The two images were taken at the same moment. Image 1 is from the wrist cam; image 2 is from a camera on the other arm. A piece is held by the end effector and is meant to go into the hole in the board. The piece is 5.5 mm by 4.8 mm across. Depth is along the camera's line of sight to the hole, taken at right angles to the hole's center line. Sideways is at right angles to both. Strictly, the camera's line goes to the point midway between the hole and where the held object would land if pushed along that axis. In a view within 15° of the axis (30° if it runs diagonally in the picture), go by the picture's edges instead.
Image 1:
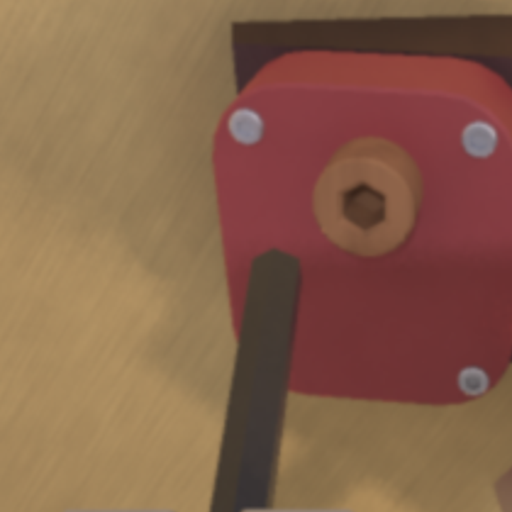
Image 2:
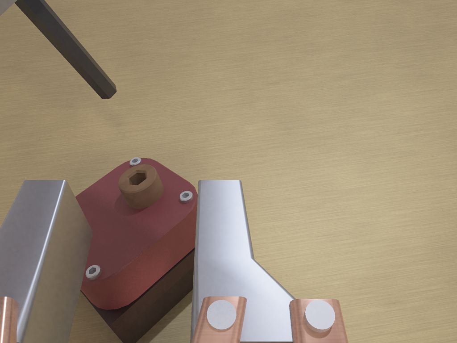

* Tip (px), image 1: (277, 266)
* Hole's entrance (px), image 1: (363, 209)
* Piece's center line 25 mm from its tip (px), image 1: (250, 454)
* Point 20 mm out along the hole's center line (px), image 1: (329, 279)
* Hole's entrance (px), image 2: (136, 177)
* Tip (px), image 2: (109, 92)
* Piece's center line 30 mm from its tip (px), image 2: (36, 9)
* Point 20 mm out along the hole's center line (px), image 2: (112, 128)
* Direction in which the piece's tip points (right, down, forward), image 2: [0.32, 0.48, 0.82]
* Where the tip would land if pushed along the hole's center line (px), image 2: (143, 164)
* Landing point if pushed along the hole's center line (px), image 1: (334, 167)
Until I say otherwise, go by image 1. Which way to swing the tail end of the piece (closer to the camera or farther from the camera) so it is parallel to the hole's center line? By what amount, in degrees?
Closer, 11 degrees
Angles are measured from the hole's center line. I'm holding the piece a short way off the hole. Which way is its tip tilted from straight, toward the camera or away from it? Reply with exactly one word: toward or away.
toward
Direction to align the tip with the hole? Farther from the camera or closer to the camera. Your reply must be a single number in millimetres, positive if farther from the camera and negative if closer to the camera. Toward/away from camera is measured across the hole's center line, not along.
3
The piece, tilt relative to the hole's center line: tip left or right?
Left
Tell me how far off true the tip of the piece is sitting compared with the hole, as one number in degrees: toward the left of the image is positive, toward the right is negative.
13°
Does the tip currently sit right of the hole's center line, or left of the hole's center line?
Left
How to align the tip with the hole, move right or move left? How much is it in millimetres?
Right, 5 mm
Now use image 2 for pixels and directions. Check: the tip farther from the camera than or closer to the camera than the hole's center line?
Farther
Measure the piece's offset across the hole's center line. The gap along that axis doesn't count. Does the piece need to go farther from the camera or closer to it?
Closer to the camera, by 5 mm.
